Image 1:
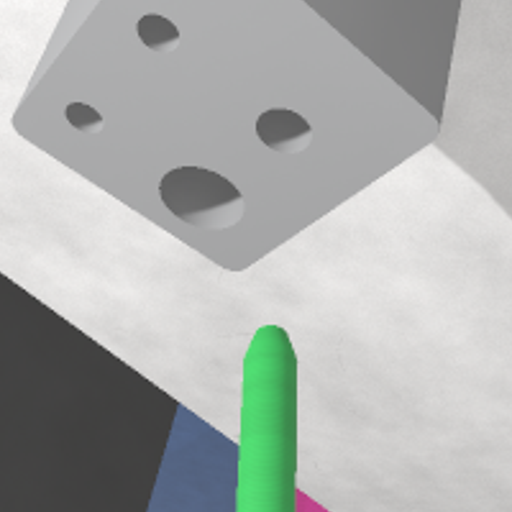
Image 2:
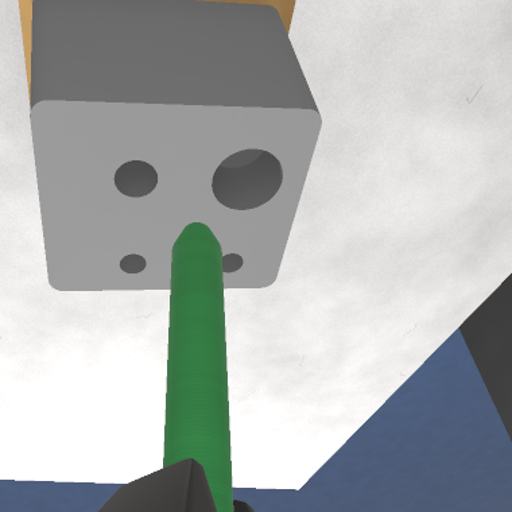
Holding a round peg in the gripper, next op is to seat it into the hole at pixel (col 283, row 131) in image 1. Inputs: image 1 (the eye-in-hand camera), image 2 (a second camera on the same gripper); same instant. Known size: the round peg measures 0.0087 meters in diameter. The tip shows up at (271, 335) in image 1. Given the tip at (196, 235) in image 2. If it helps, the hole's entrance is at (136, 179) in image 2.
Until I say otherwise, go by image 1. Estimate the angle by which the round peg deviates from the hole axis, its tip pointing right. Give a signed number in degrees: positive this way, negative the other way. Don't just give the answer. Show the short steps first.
Tip at (271, 335)
30 mm back along its center line: (266, 499)
If it were straight, that would be at (229, 499)
The difference has a component of 34.9 px right
At about 6.78 px/mm, that's 34.9 / 6.78 = 5.1 mm
Its rear end leans asin(5.1 / 30) = 10° that way, so its tip points left
Answer: -10
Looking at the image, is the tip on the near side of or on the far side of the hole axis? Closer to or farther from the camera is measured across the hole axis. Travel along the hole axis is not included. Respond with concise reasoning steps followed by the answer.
Image 1: tip at (271, 335), hole at (283, 131)
Image 2: tip at (196, 235), hole at (136, 179)
Let g be the gap along the axis, d the offset away from image 1's camera, and s the offset to the right in image 1
s ≈ 6.6 mm
In image 1 it looks 30.9 mm out along the axis: 0.7 g + 0.71 d - 0.02 s = 30.9
In image 2 it looks 9.5 mm across the axis (right is positive): 0.94 d - 0.35 s = 9.5
Solving: g = 31.6 mm, d = 12.6 mm
Answer: far side
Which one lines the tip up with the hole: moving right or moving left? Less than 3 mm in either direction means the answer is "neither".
left
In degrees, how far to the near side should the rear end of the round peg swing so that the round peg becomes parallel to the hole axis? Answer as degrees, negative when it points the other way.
-4
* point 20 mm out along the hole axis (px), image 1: (258, 221)
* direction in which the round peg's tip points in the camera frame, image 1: [0.00, -0.86, 0.51]
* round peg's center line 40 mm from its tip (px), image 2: (197, 403)
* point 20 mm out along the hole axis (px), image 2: (143, 242)
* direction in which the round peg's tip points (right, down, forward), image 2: [-0.01, -0.75, 0.66]
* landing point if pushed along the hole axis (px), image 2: (177, 131)
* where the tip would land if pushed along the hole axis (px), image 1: (307, 193)
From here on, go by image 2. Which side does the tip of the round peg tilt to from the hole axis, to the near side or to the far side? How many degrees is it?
far side, 8°
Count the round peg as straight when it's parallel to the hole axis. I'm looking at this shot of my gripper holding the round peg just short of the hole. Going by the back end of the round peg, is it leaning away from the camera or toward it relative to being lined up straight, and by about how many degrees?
Toward the camera, 8°
